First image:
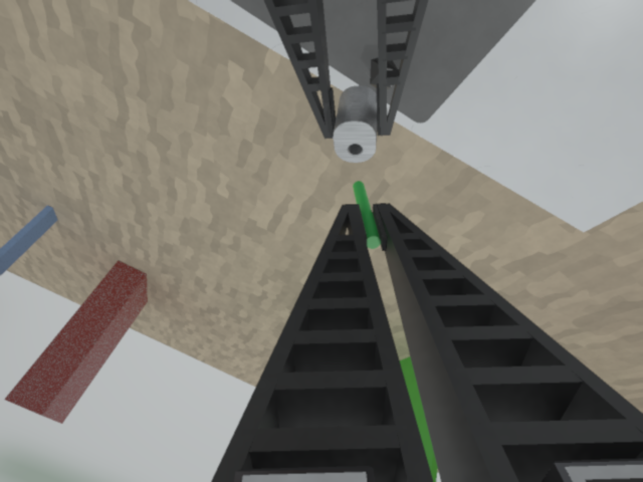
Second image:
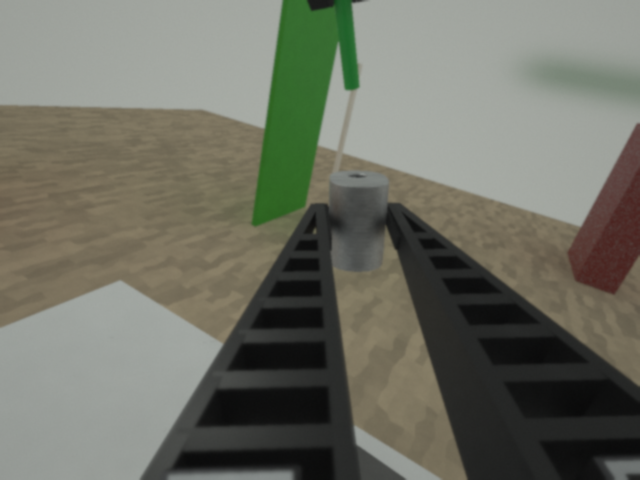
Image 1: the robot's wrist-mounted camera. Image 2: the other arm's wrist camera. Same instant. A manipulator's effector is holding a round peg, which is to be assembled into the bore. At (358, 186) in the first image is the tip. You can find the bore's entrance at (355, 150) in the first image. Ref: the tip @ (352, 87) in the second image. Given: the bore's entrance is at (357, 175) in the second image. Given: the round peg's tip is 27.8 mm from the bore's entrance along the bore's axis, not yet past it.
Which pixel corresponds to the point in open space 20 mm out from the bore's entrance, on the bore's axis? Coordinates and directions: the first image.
(352, 179)
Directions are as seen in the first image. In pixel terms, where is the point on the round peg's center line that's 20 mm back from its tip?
(364, 209)
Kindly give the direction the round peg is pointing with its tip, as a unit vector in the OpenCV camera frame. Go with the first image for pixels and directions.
[-0.02, -0.54, 0.84]
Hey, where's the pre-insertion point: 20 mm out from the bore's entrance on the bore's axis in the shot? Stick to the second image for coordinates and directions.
(360, 113)
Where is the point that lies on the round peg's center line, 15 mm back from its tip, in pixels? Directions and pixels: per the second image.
(346, 33)
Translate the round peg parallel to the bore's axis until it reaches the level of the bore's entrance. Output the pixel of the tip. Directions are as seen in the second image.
(348, 177)
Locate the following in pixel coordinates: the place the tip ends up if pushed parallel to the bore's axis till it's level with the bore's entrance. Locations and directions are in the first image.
(362, 143)
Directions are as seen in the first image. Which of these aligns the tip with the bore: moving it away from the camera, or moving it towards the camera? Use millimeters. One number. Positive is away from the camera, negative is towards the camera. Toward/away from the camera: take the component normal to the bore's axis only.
4.0
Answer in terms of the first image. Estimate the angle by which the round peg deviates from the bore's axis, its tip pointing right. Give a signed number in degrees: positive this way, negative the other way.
-8.1
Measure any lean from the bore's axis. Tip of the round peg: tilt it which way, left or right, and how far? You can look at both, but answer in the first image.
8.1° to the right
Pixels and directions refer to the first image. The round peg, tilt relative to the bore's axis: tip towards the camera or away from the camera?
Away
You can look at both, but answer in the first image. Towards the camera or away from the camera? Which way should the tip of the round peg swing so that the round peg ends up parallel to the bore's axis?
Towards
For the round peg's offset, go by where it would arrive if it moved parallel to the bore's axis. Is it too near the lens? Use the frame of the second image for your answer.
Yes
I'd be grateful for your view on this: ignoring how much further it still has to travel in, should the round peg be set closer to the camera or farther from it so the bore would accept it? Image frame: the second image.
farther
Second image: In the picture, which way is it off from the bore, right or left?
left
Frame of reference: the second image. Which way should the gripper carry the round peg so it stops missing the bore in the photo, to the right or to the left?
It should carry it to the right.
